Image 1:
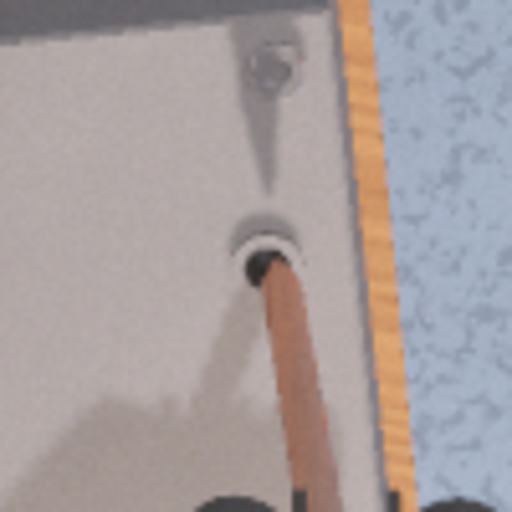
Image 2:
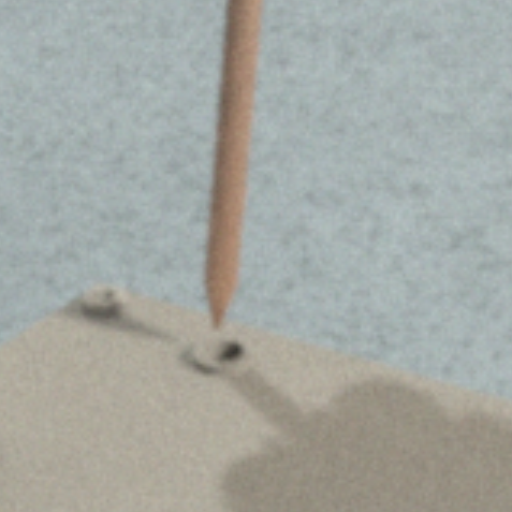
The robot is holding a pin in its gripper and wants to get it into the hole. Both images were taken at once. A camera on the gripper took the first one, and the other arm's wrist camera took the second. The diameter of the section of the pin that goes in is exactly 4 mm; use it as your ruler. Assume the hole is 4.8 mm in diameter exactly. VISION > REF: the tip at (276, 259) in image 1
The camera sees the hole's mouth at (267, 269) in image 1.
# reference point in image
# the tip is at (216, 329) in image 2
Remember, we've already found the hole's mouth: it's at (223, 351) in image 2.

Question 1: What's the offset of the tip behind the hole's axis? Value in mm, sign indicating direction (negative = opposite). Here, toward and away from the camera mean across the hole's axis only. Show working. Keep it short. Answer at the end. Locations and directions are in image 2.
Image 2: tip at (216, 329), hole at (223, 351)
Image 1: tip at (276, 259), hole at (267, 269)
Let g be the gap along the axis, d the offset away from image 2's camera, and s the offset to the right in image 2
s ≈ -0.6 mm
In image 2 it looks 2.6 mm out along the axis: 0.87 g + 0.49 d = 2.6
In image 1 it looks -1.0 mm out along the axis: 0.39 g - 0.69 d + 0.61 s = -1.0
Solving: g = 1.9 mm, d = 2.0 mm
So: +2.0
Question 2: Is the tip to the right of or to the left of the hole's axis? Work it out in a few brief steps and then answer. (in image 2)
Tip at (216, 329), hole at (223, 351)
Gap along the axis ≈ 1.8 mm
Pushed straight in, it lands at (217, 343)
Its miss has a component of 5.4 px to the left
Scale that way ≈ 8.52 px/mm
Offset = 5.4 / 8.52 = 0.6 mm
So: left
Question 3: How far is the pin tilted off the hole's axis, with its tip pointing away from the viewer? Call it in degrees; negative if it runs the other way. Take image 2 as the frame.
-1
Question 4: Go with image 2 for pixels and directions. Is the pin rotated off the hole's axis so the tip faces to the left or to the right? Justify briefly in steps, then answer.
Tip at (216, 329)
30 mm back along its center line: (237, 89)
If it were straight, that would be at (200, 91)
The difference has a component of 36.4 px to the right
At about 8.92 px/mm, that's 36.4 / 8.92 = 4.1 mm
Its back end leans asin(4.1 / 30) = 8° that way, so its tip points to the left
So: left
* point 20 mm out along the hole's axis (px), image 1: (259, 352)
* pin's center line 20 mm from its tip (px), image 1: (293, 358)
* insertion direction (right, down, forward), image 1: [0.02, -0.46, 0.89]
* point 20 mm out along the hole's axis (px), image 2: (213, 195)
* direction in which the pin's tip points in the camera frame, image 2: [-0.07, 0.94, 0.33]
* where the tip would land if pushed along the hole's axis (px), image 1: (277, 252)
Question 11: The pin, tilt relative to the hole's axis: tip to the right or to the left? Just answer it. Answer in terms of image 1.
left
